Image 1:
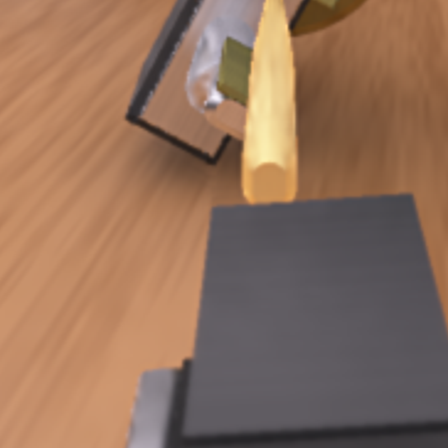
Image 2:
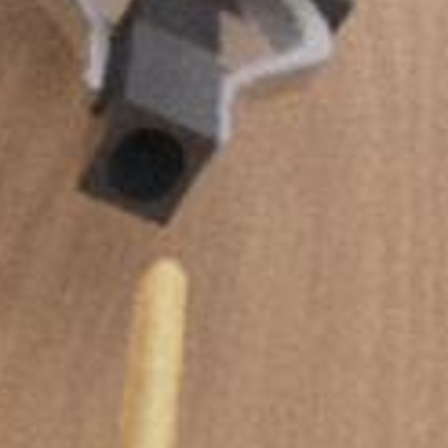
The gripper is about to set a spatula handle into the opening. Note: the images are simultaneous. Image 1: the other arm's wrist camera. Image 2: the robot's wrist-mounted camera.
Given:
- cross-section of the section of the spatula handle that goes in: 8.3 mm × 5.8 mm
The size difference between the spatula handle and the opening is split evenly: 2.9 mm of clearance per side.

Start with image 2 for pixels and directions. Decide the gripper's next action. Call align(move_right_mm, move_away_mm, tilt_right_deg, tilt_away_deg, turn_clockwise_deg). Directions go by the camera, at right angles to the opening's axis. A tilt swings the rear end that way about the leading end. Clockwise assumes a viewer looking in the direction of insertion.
align(-4.0, -1.6, 1, -2, 3)
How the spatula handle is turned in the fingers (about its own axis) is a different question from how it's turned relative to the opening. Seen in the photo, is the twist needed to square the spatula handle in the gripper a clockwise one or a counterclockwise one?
It's a counterclockwise twist.
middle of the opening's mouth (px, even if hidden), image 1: [318, 304]
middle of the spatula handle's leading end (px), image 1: [269, 185]
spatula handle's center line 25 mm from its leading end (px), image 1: [271, 122]
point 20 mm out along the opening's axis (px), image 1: [312, 216]
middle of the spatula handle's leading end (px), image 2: [163, 272]
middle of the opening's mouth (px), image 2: [145, 165]
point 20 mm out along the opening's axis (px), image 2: [139, 227]
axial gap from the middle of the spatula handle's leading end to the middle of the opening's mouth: 29.6 mm
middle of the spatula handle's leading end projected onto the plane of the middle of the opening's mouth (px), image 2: [170, 176]
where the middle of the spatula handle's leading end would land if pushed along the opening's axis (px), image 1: [267, 307]
